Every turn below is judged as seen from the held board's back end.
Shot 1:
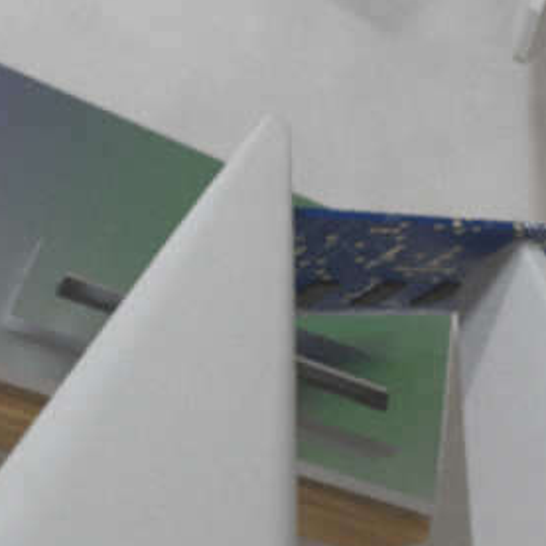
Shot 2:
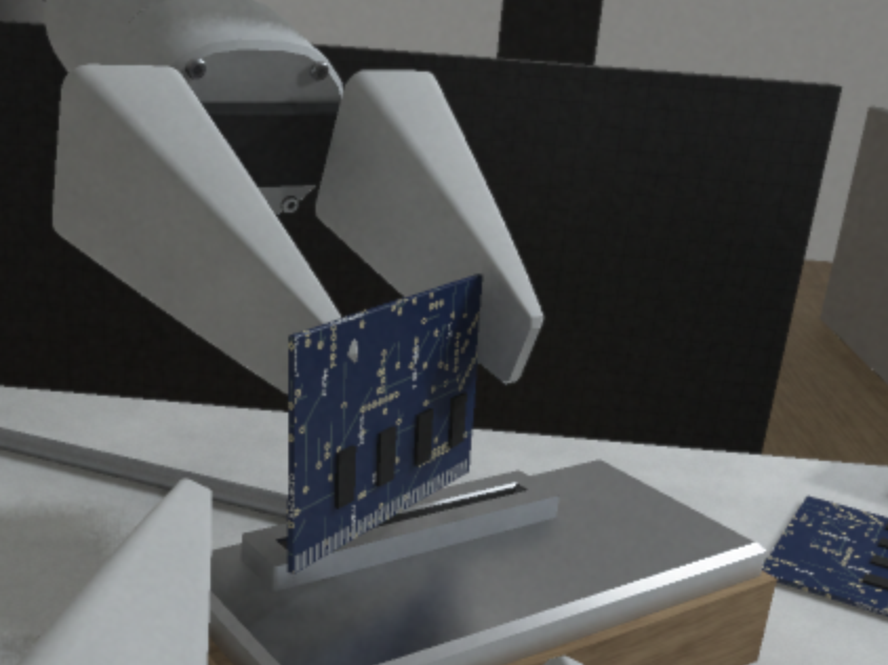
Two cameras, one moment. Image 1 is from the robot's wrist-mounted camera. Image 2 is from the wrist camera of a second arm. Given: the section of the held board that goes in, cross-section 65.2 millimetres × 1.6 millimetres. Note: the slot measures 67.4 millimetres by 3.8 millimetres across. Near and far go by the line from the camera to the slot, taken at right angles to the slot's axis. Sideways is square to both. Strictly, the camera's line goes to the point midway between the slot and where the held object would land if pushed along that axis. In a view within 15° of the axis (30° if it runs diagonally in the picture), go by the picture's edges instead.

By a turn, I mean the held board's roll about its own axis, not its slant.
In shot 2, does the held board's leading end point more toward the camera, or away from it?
Away

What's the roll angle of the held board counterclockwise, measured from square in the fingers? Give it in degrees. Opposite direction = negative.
21
